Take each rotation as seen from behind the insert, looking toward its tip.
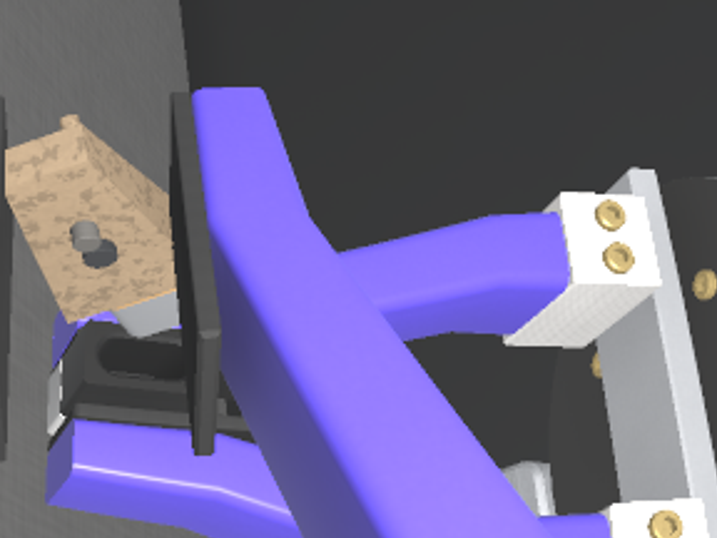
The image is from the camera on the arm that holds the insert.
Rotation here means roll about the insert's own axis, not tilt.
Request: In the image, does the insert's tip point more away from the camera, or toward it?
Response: away
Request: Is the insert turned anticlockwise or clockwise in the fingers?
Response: anticlockwise
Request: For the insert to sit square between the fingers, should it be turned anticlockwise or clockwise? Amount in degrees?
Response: clockwise, 7°
